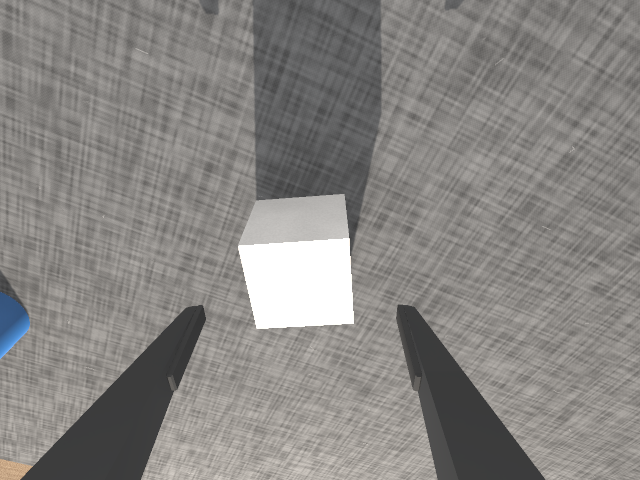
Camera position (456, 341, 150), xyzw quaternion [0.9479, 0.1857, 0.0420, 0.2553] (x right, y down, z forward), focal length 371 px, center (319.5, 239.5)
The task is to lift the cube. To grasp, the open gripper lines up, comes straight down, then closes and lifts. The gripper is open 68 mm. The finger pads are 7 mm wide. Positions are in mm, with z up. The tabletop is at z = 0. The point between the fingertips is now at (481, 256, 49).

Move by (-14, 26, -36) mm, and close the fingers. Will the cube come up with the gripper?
No

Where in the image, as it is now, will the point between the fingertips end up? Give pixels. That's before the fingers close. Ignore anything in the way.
(295, 195)

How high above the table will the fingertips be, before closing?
12 mm

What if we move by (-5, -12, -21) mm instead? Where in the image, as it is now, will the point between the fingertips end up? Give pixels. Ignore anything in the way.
(282, 294)

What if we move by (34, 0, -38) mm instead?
(375, 278)

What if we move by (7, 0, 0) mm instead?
(318, 317)

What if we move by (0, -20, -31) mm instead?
(288, 297)

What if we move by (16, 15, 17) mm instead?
(362, 328)

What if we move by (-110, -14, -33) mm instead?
(32, 199)

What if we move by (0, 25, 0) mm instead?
(327, 255)
